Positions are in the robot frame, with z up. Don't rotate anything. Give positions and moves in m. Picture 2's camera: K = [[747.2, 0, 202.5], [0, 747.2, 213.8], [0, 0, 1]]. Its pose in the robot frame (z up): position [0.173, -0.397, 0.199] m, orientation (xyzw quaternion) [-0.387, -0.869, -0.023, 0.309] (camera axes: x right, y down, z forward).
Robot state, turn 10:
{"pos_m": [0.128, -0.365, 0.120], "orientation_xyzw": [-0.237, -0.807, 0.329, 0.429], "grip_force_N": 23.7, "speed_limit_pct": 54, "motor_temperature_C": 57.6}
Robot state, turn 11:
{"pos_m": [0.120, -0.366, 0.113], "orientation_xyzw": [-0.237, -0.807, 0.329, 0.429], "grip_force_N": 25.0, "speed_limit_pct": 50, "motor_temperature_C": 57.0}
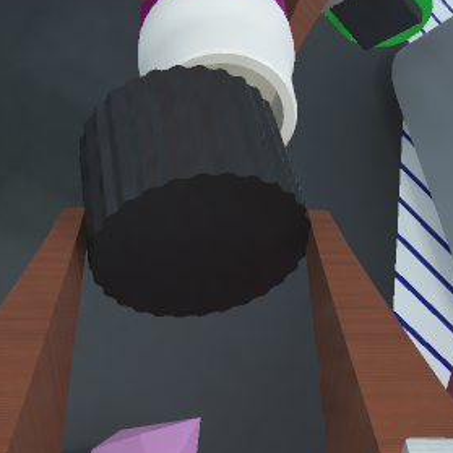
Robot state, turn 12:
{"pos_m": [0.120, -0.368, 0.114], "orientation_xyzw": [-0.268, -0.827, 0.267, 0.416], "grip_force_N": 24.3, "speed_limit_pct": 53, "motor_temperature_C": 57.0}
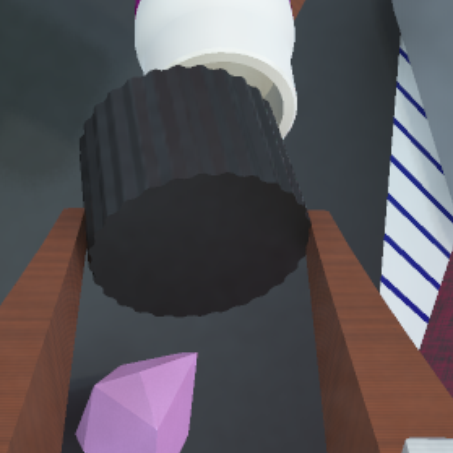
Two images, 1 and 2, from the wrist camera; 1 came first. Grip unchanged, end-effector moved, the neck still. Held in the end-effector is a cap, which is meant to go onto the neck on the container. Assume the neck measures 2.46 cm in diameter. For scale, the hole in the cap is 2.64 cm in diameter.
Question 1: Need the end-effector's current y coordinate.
-0.368
